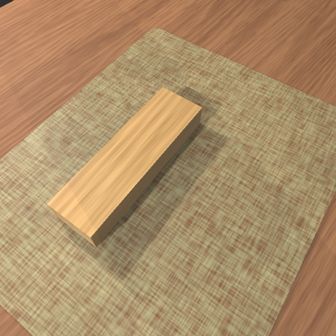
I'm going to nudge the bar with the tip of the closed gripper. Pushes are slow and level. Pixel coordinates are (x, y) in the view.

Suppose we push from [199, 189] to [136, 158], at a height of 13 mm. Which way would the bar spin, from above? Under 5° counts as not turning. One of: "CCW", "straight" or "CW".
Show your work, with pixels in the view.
In the view, it goes mostly left.
The center of mass is at [133, 158].
The push's line passes through the center of mass.
Pushing left, through the center of mass, slides it with almost no turn.
Answer: straight
